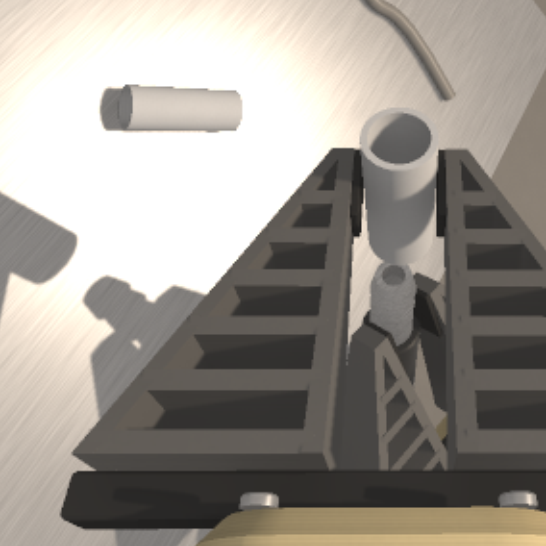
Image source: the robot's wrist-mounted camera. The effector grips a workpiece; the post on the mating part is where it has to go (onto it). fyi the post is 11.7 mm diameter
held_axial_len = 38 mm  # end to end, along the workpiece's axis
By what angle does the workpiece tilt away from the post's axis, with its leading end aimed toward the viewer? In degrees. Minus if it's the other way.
-6
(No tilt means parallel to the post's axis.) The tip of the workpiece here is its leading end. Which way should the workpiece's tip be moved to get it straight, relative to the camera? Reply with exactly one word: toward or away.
toward
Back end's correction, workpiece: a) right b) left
a
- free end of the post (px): [393, 275]
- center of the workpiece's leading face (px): [400, 236]
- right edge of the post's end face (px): [412, 276]
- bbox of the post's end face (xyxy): [375, 259, 412, 291]
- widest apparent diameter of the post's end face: 37 px
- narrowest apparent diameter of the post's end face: 33 px
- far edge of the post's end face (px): [394, 259]
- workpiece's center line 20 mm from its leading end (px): [400, 188]
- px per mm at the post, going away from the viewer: 3.6
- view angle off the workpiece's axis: 29°
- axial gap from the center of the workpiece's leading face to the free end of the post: 16.3 mm
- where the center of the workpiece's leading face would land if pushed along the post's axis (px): [398, 274]
